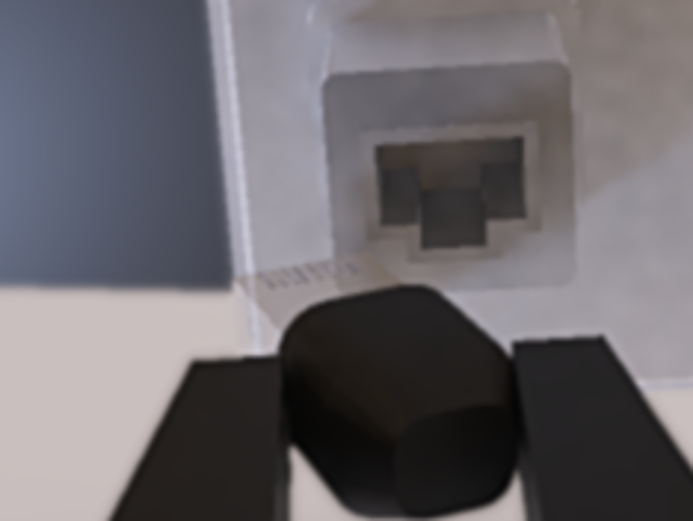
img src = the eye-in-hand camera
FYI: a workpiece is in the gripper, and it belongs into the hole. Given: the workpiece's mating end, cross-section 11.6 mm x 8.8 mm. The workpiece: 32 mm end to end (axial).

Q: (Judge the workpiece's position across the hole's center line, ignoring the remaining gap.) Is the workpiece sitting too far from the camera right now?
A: Yes
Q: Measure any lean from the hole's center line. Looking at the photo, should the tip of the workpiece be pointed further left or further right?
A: It should be pointed further right.
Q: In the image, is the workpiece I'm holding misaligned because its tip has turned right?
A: No
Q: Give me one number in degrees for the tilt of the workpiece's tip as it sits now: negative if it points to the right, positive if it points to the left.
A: +22°
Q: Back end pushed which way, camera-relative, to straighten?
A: Away from the camera.
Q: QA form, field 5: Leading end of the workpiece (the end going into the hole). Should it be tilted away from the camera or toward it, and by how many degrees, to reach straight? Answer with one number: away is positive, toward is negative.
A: -2°
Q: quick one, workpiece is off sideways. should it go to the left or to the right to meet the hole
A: to the right
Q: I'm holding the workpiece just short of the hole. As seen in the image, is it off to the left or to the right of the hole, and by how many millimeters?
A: To the left, 11.7 mm
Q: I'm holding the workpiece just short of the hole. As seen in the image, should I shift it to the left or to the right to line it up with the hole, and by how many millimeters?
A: To the right, 11.7 mm
